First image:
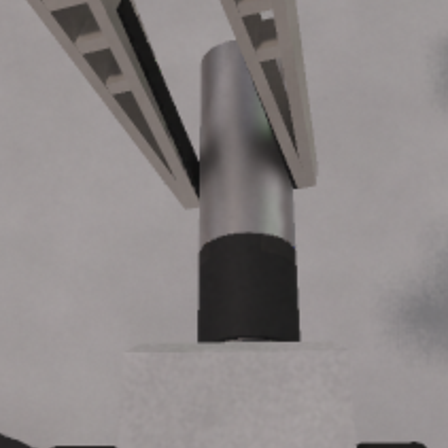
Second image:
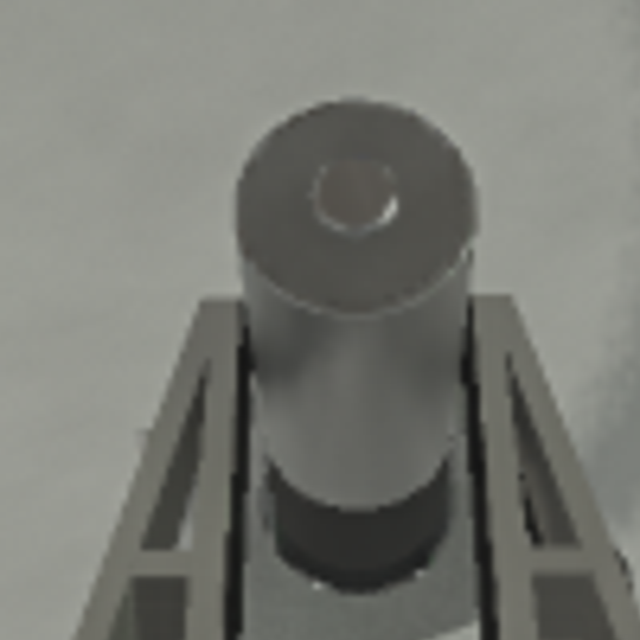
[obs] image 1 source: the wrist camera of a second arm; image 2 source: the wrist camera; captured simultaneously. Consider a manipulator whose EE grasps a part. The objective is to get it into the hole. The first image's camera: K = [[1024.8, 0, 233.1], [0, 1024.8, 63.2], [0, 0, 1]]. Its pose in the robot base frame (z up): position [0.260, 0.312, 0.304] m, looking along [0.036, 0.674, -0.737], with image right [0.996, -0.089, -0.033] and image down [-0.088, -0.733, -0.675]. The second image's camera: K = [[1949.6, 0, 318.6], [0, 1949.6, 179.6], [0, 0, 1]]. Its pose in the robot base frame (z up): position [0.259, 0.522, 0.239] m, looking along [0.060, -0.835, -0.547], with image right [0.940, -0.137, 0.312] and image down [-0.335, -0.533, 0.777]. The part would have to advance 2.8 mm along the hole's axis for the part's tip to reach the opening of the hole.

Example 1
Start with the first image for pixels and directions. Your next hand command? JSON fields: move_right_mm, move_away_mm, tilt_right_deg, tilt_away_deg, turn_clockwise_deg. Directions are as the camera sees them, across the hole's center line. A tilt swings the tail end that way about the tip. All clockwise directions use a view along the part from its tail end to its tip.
{"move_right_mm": 0.0, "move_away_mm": -0.1, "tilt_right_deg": 0, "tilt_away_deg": 0, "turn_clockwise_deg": 0}
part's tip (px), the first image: (249, 357)
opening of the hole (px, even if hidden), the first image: (249, 377)
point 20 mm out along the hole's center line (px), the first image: (246, 243)
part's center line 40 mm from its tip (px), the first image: (244, 113)
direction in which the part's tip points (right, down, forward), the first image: [0.01, 0.81, -0.59]
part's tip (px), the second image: (358, 485)
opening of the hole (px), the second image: (358, 497)
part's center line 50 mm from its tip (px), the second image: (355, 202)
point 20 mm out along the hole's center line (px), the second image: (357, 409)
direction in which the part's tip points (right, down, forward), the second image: [0.02, 0.47, 0.88]
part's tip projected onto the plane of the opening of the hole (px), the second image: (358, 496)
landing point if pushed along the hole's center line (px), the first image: (249, 377)
